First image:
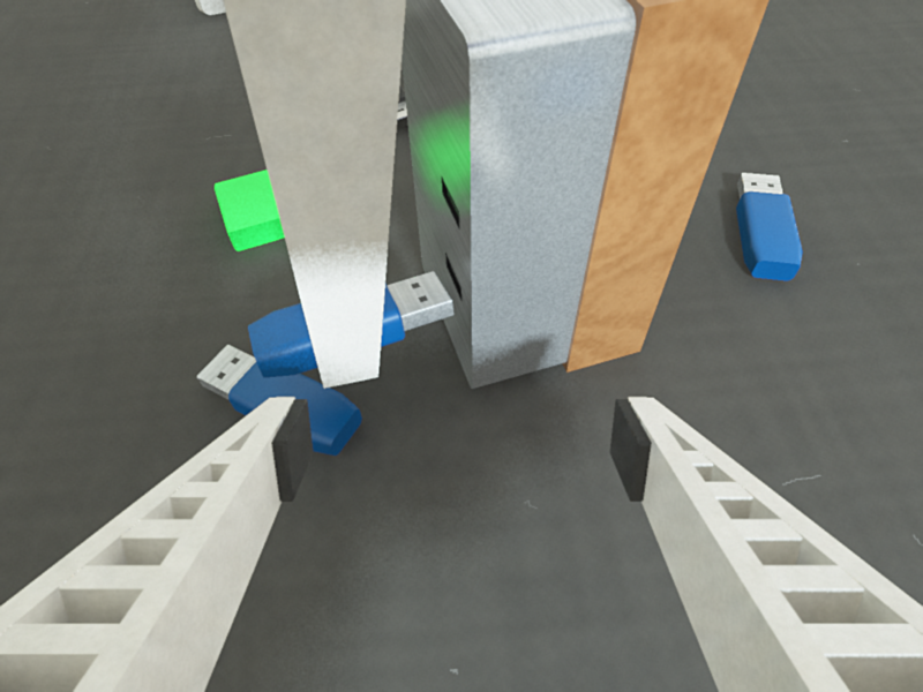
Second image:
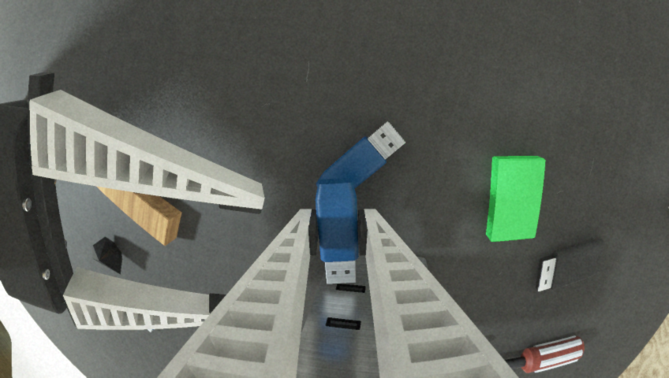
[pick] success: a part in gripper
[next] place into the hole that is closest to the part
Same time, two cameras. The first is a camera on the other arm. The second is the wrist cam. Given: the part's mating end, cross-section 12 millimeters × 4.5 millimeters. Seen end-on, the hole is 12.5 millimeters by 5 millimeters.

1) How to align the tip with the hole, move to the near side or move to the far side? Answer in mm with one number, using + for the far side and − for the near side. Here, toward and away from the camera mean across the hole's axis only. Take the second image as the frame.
-0.3
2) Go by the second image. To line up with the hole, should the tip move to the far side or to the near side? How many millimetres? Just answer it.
0.3 mm to the near side
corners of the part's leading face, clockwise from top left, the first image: [433, 270], [452, 300], [454, 315], [436, 285]
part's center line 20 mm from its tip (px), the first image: [359, 319]
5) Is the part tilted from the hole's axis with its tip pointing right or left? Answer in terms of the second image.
right
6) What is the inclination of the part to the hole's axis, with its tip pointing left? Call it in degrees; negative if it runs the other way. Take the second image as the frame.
-4
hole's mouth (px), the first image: [453, 276]
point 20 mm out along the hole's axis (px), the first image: [370, 297]
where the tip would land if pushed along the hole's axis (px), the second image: [341, 287]
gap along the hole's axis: 3.6 mm
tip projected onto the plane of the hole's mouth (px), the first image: [458, 288]
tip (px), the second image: [341, 280]
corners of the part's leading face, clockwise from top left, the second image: [327, 278], [355, 276], [356, 282], [326, 284]
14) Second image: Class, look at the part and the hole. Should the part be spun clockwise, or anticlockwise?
clockwise
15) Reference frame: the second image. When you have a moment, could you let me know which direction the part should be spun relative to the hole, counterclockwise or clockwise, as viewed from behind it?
Clockwise
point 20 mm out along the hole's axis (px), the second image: [352, 247]
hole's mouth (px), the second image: [350, 288]
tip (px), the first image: [443, 292]
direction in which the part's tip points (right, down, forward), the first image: [0.93, -0.31, 0.22]
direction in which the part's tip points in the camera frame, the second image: [0.06, 0.96, 0.28]
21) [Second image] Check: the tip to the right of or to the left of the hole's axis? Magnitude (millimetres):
4.1 mm left
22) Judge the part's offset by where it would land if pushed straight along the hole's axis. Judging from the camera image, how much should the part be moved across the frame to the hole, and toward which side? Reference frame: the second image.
4.1 mm toward the right
